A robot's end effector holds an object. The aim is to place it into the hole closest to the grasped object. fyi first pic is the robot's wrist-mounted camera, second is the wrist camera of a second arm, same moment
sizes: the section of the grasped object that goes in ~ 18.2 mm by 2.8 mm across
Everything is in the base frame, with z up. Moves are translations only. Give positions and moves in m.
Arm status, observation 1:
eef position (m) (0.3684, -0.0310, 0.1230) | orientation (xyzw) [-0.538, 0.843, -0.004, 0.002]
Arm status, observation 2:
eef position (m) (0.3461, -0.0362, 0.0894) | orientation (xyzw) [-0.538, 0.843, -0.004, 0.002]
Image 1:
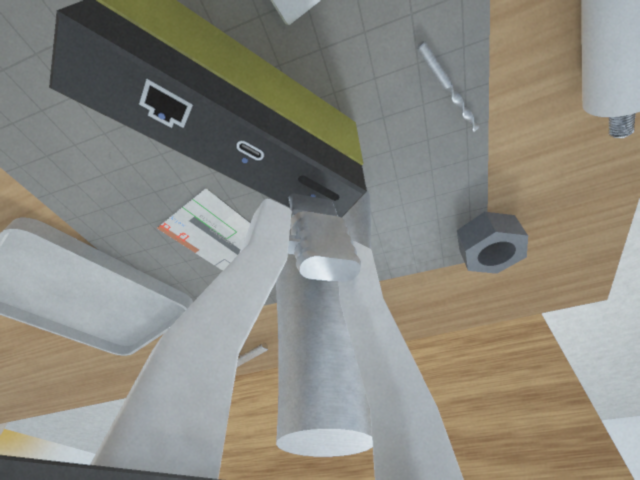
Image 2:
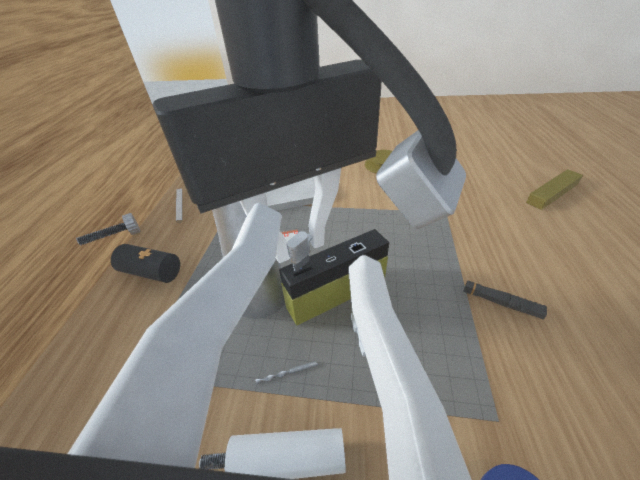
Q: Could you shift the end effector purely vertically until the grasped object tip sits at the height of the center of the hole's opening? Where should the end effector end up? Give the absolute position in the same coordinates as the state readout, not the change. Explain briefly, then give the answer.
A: Now at (0.3461, -0.0362, 0.0894)
Move by (0.0000, 0.0000, -0.0040)
x: 0.3461 + 0.0000 = 0.3461
y: -0.0362 + 0.0000 = -0.0362
z: 0.0894 - 0.0040 = 0.0854
Answer: (0.3461, -0.0362, 0.0854)
